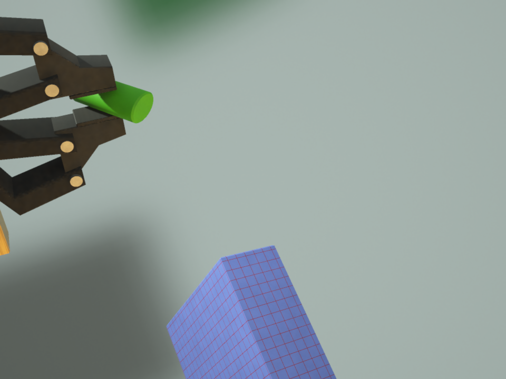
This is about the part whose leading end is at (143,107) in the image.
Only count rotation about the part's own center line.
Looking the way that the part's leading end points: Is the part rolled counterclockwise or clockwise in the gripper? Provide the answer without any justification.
Clockwise
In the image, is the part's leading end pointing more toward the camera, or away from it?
Toward
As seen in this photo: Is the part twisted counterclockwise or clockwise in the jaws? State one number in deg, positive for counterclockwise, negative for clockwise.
31
